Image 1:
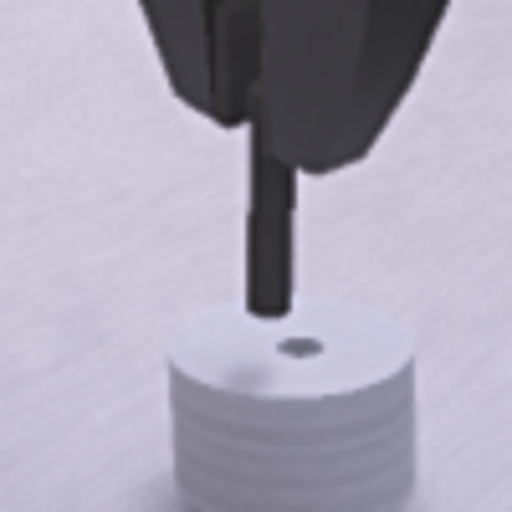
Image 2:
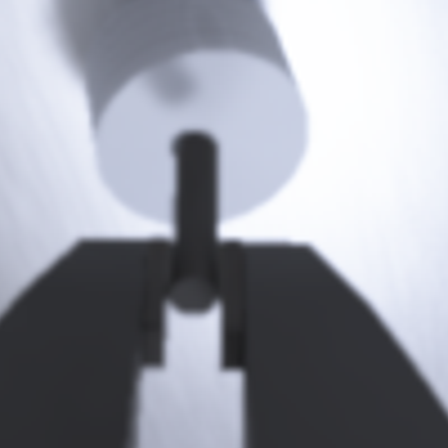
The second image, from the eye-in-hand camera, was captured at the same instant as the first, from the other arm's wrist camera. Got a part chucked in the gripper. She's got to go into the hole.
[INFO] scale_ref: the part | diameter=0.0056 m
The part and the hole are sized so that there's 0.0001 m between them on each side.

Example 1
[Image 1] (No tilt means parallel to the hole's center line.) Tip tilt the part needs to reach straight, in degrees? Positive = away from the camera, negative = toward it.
-10°
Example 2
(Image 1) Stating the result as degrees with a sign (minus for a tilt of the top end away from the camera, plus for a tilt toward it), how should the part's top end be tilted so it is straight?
-10°
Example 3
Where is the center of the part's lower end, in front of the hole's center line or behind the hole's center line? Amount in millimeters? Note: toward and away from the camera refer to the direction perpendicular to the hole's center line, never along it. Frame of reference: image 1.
in front, 3 mm
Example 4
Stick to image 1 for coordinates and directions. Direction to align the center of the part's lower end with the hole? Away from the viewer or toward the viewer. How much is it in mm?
away, 3 mm
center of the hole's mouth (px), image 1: (300, 347)
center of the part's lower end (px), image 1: (269, 307)
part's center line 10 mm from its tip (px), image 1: (270, 236)
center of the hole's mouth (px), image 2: (190, 146)
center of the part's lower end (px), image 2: (197, 148)
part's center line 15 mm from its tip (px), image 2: (195, 217)
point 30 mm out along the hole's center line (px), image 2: (228, 299)
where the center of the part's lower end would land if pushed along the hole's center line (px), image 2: (189, 117)
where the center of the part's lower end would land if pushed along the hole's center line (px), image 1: (271, 359)
